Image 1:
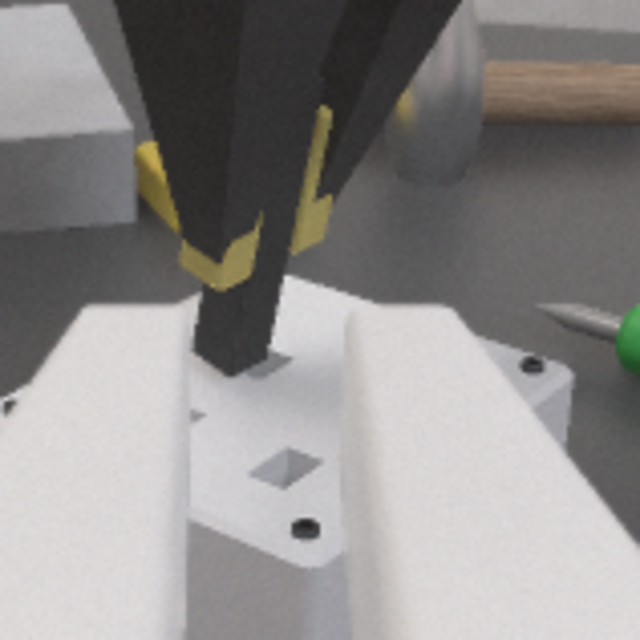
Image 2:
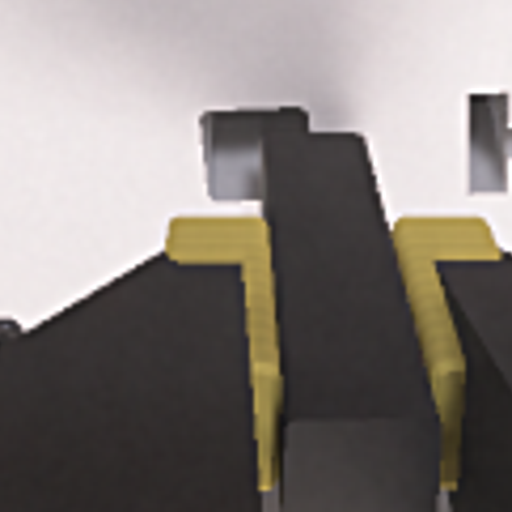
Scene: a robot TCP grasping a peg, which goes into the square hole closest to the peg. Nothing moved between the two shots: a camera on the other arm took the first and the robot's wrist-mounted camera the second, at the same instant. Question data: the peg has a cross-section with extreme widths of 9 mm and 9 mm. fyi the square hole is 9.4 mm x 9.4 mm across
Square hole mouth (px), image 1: (254, 360)
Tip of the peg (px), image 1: (229, 353)
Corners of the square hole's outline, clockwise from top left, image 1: (212, 363), (248, 342), (295, 358), (259, 380)
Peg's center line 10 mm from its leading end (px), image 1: (239, 302)
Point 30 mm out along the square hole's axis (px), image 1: (256, 183)
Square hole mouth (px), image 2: (257, 155)
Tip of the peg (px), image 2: (312, 183)
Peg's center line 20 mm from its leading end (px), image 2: (328, 278)
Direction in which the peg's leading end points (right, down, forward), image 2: [-0.09, -0.41, 0.91]
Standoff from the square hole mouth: 2.8 mm
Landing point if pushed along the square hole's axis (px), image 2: (312, 165)
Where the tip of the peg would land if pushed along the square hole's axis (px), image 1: (229, 369)
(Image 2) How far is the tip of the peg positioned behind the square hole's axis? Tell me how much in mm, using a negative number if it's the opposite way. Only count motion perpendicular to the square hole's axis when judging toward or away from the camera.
0.9
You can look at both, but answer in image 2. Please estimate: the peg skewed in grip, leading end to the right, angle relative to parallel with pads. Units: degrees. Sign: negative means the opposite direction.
0.0
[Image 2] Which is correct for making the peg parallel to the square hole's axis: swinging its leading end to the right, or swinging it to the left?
Right
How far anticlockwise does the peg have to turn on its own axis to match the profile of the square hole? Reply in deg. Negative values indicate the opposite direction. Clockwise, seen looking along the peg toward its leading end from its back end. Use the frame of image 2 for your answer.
4.6
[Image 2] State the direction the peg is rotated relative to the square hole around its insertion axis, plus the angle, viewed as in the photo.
clockwise, 4.6°
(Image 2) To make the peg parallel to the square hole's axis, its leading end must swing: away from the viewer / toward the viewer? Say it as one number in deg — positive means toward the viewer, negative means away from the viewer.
13.0
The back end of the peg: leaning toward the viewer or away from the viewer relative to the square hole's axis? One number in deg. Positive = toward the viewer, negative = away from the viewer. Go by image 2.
13.0
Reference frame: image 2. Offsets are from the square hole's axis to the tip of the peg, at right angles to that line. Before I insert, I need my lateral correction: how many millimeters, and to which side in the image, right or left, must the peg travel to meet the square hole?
4.8 mm, left
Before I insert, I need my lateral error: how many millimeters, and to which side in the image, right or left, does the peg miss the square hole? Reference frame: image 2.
4.8 mm, right
